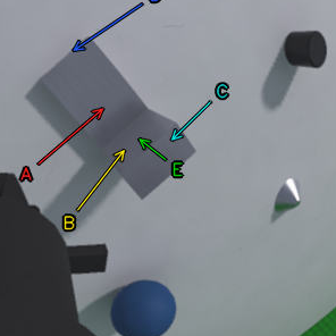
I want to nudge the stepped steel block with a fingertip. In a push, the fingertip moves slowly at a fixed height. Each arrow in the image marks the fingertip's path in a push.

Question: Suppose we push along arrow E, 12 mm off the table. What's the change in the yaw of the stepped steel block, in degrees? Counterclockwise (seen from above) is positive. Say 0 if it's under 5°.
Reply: 0
